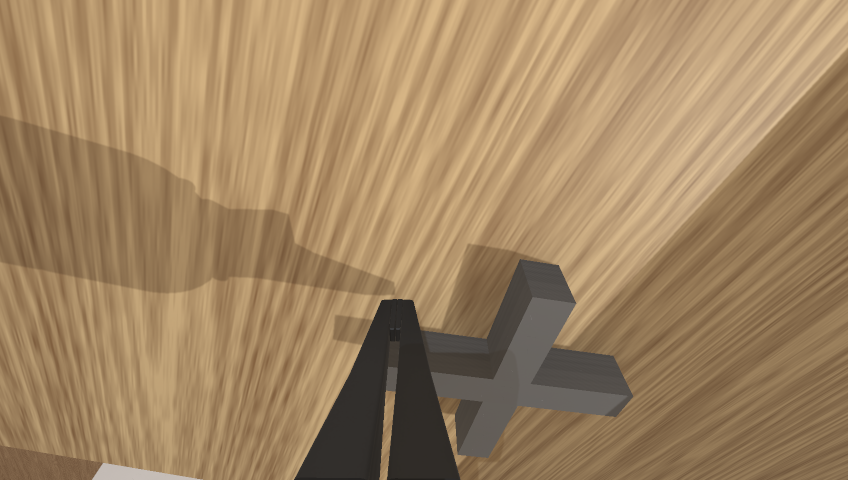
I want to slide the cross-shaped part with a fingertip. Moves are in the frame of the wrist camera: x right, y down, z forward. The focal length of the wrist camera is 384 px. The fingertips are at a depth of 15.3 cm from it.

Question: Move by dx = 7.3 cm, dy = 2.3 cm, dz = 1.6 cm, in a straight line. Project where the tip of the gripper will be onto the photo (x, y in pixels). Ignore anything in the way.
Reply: [566, 351]

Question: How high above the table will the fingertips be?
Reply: 0.7 cm

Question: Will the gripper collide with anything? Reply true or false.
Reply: true

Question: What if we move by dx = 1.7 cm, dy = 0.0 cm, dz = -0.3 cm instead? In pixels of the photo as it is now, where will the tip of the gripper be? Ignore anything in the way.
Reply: [439, 306]

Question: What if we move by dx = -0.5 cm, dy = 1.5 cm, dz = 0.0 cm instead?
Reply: [385, 342]

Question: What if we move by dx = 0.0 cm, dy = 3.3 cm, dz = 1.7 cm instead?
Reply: [400, 374]
